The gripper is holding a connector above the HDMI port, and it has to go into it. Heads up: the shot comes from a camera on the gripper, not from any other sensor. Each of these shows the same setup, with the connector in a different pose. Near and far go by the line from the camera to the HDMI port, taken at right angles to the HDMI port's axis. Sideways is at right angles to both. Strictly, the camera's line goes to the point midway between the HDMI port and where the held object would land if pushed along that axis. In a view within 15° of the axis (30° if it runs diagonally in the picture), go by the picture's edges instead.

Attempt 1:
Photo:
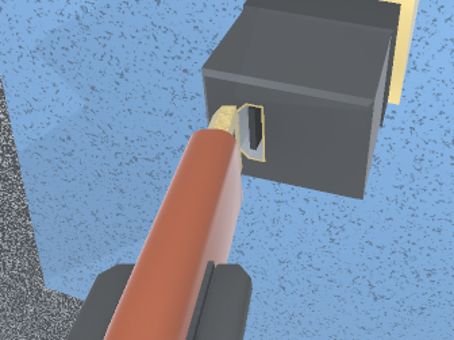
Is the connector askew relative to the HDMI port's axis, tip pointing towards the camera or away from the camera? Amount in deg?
12.3 degrees away

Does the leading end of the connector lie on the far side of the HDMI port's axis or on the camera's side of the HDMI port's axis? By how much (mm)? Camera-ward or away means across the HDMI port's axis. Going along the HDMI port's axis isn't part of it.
2.1 mm to the camera's side

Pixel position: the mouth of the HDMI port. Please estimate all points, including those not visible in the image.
[250, 132]

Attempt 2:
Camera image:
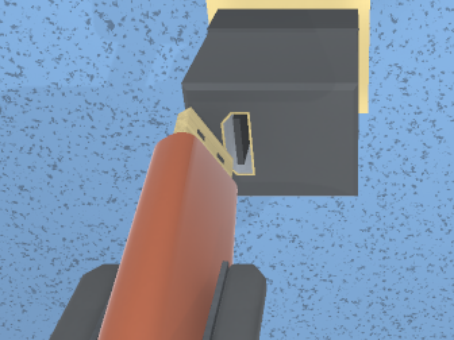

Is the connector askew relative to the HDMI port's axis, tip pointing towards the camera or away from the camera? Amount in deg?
3.1 degrees away

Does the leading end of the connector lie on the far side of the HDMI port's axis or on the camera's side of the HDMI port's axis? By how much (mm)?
1.6 mm to the camera's side

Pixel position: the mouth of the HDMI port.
[237, 144]

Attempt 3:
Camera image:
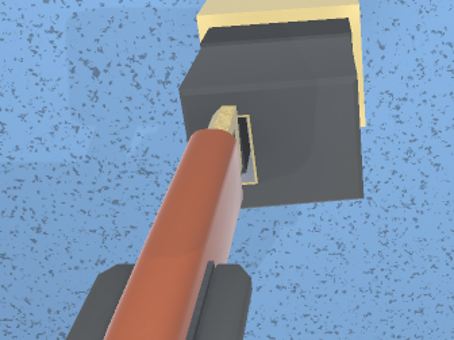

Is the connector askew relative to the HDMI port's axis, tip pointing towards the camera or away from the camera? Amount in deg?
7.1 degrees towards

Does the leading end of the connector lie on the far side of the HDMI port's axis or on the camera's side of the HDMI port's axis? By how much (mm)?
3.1 mm to the camera's side

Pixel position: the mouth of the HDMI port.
[238, 150]

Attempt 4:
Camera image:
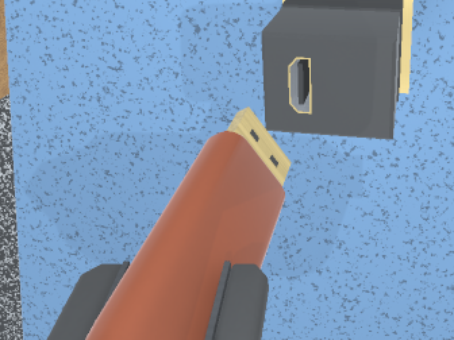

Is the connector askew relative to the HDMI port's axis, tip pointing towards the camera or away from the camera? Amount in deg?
5.9 degrees towards

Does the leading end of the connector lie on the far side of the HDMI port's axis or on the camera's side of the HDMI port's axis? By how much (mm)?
4.0 mm to the camera's side

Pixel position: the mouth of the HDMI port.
[299, 85]

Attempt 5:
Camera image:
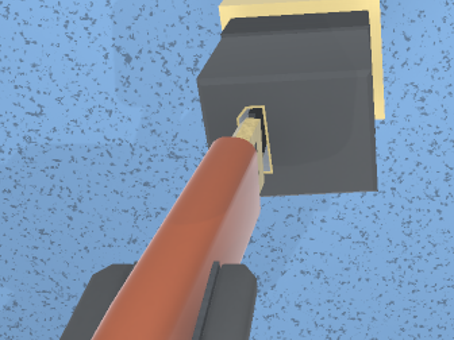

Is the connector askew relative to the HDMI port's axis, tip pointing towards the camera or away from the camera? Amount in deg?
2.0 degrees towards

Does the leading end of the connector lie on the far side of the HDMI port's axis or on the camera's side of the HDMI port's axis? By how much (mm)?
0.1 mm to the camera's side

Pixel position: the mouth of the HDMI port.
[254, 140]

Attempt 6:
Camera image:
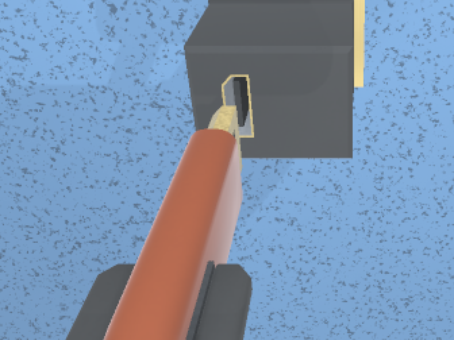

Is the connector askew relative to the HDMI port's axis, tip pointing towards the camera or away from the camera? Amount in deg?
0.0 degrees

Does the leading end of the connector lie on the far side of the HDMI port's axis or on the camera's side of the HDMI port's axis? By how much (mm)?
0.0 mm

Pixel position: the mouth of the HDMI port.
[237, 106]

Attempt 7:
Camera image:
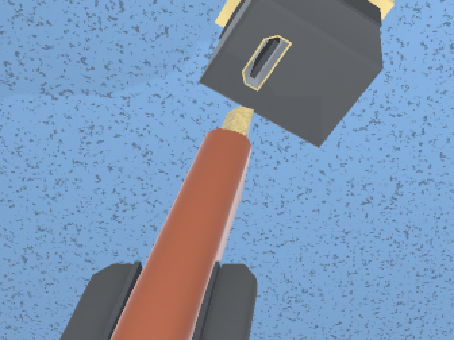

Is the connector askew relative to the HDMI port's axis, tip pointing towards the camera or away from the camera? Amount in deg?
0.9 degrees towards

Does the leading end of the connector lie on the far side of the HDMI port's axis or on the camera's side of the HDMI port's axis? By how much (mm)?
3.2 mm to the far side

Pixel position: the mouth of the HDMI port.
[263, 61]
